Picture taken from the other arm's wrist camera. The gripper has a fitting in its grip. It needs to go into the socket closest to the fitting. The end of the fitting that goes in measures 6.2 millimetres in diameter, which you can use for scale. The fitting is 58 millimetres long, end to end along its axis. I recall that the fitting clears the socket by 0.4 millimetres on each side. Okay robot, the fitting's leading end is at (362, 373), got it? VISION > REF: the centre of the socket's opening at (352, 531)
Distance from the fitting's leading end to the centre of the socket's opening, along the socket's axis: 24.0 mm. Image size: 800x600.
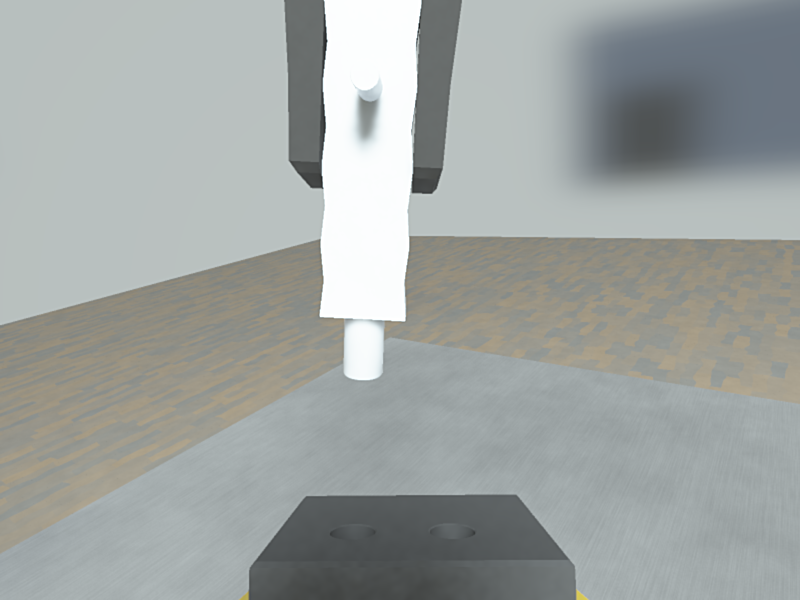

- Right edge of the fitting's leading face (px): (382, 373)
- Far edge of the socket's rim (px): (353, 524)
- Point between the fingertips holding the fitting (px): (369, 183)
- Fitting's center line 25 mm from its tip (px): (368, 213)
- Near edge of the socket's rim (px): (352, 539)
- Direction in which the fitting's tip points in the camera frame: [-0.05, 0.98, 0.22]
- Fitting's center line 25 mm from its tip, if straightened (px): (362, 219)
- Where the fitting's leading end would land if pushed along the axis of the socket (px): (362, 531)
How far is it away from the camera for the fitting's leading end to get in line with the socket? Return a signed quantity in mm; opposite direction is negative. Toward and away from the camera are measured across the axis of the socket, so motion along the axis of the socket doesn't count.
+0.3
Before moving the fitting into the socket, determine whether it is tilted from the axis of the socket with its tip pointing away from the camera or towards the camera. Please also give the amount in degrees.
20° away
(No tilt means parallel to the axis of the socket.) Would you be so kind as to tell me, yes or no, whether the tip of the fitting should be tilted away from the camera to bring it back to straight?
No
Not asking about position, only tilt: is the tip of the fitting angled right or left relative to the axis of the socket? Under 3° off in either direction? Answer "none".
none
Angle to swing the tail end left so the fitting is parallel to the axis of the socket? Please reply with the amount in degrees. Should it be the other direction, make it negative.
+2
